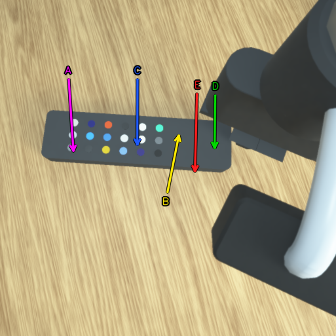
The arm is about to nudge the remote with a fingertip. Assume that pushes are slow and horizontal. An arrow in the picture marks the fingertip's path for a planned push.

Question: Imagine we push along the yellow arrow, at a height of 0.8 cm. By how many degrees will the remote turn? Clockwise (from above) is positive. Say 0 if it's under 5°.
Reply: -25
